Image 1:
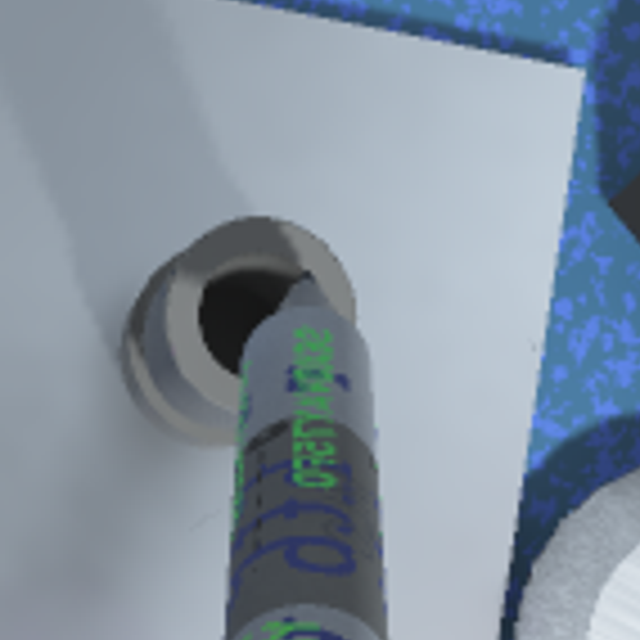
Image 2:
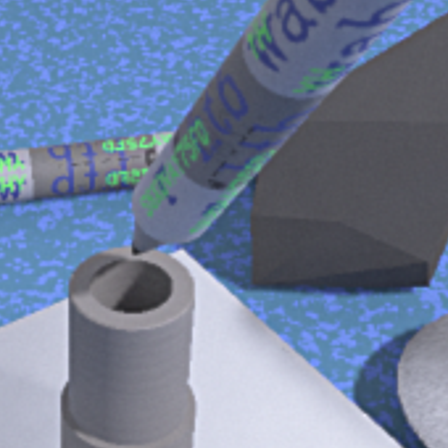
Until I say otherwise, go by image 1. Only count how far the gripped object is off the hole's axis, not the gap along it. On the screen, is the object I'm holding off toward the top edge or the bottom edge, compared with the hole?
top
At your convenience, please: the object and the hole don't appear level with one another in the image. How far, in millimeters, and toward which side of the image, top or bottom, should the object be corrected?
Toward the bottom, 4.9 mm
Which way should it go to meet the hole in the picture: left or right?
Left
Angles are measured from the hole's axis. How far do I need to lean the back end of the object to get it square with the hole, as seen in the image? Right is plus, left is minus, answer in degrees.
8°
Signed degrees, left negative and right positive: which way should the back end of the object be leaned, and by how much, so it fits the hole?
+8°
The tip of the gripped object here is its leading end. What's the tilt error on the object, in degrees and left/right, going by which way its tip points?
8° right
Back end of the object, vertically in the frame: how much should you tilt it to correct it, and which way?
30°, up
